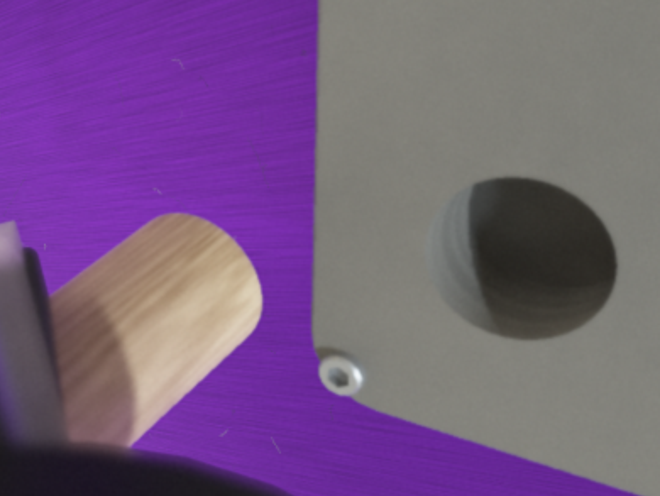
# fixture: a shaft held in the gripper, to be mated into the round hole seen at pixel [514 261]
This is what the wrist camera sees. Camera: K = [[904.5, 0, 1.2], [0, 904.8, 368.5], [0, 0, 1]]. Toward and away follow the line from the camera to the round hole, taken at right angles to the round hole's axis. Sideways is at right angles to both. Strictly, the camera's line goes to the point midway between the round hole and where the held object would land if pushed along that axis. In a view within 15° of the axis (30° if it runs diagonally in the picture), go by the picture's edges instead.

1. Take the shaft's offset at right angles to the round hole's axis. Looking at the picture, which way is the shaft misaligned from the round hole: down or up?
Up

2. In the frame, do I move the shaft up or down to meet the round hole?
down

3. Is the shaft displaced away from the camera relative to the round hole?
Yes

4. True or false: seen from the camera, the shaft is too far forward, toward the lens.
False

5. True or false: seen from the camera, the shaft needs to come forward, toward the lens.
True

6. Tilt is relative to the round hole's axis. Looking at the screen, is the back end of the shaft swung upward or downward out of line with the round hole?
downward

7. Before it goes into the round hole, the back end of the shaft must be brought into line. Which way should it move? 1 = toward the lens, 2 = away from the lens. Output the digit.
1
